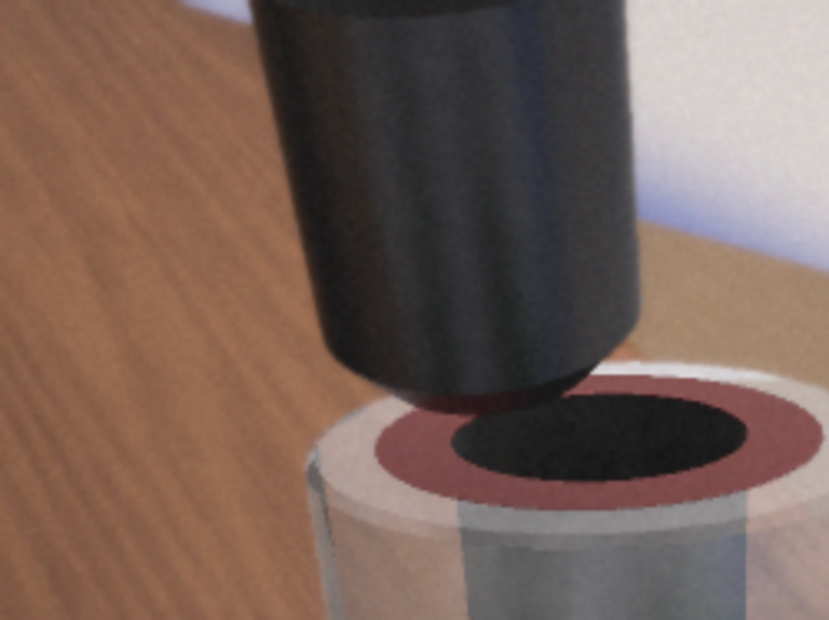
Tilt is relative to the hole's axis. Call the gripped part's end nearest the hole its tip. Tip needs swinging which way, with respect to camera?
Toward the camera.
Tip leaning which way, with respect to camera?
Away from the camera.
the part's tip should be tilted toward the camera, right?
yes
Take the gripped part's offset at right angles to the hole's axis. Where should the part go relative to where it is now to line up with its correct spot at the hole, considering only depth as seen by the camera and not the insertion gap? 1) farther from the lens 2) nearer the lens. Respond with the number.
1
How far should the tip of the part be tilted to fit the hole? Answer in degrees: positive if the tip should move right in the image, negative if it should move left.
-2°
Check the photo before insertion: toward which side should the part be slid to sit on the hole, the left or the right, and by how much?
The right, 3.9 mm
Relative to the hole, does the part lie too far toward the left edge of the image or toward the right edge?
It lies too far toward the left edge.
